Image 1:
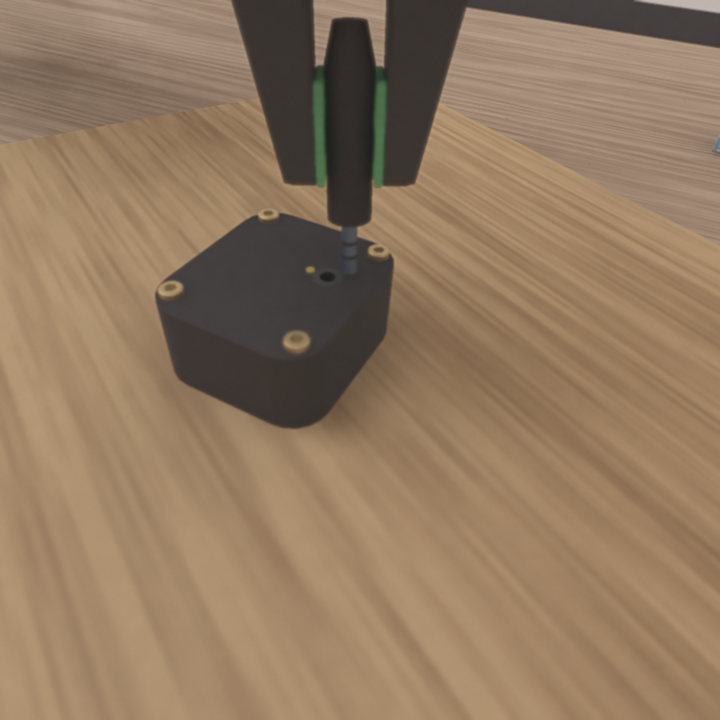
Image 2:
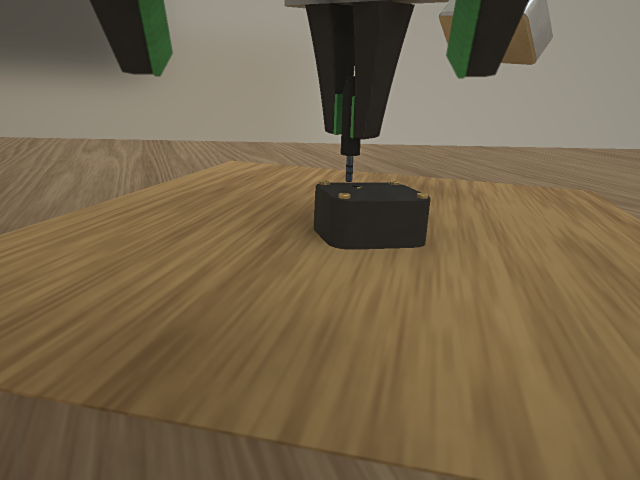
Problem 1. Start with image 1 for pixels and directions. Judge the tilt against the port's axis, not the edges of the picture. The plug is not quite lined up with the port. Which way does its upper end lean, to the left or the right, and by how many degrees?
To the left, 2.1°
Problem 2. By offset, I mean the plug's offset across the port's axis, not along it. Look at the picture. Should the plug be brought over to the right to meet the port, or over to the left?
left
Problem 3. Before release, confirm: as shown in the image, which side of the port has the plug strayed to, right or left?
Right
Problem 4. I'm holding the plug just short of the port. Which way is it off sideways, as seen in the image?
Right.
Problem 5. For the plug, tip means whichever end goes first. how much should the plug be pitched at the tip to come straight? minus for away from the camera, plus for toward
-4.0°
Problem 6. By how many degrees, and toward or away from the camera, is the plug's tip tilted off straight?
4.0 degrees, toward the camera.
